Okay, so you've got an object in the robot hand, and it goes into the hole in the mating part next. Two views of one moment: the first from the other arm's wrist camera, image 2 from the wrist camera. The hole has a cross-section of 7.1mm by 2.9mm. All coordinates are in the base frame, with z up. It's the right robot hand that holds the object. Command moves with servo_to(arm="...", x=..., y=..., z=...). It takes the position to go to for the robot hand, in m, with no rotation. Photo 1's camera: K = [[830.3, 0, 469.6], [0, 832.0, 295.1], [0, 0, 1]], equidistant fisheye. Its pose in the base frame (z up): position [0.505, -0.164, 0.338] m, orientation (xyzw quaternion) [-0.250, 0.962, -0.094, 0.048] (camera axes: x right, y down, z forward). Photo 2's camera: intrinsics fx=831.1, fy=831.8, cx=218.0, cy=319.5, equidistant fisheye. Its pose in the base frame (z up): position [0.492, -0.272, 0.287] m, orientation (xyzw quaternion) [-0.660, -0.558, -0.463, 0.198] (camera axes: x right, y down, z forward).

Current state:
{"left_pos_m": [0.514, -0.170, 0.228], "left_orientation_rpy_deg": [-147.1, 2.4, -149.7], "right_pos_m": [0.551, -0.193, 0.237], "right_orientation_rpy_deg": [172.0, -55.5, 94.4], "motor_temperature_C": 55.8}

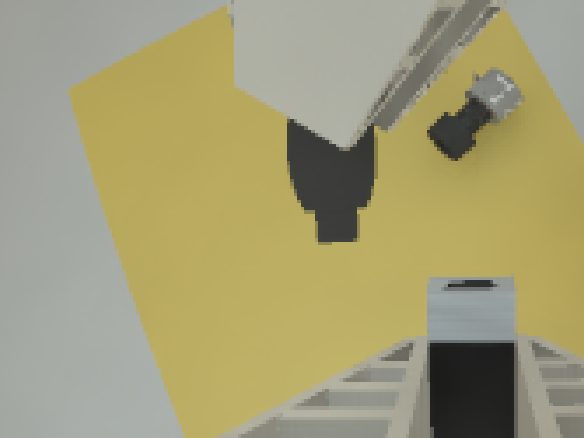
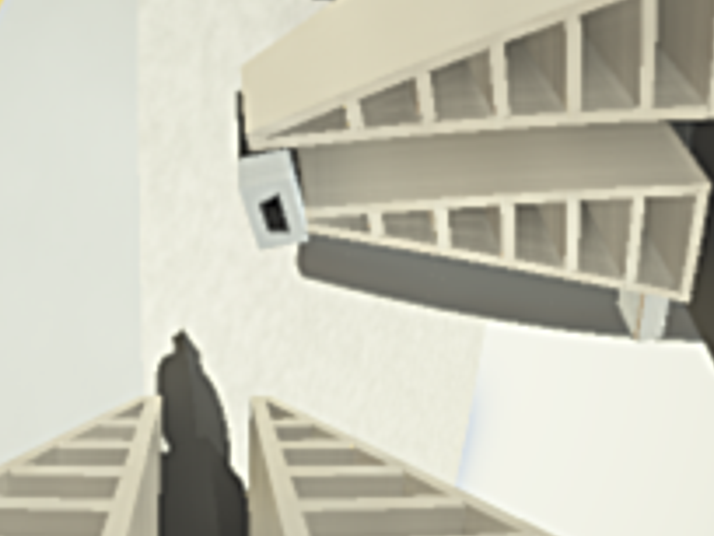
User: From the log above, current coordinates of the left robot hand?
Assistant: [0.514, -0.170, 0.228]
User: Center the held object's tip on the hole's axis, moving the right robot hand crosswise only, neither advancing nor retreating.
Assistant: servo_to(arm="right", x=0.529, y=-0.195, z=0.251)
